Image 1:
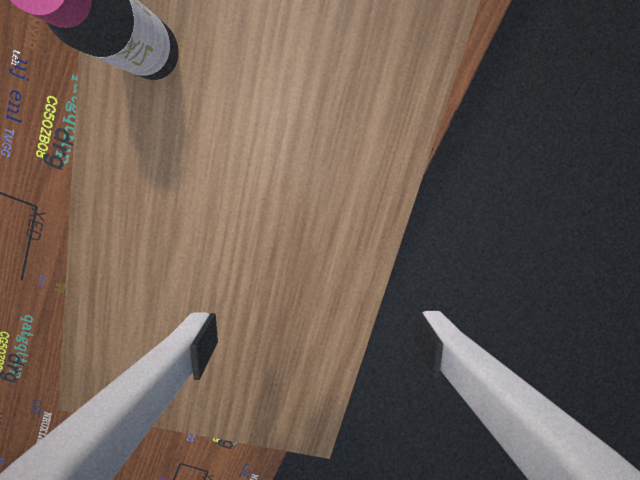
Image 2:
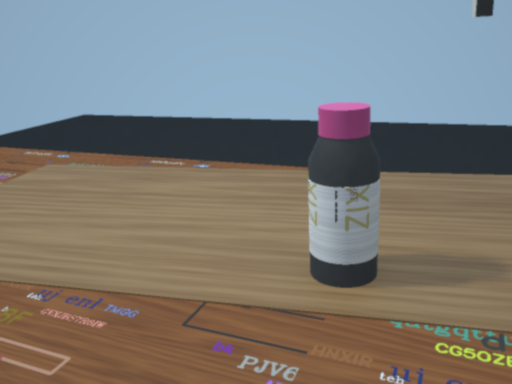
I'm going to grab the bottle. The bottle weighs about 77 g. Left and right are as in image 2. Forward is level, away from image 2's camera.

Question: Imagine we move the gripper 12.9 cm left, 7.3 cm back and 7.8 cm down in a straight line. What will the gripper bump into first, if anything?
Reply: The bottle
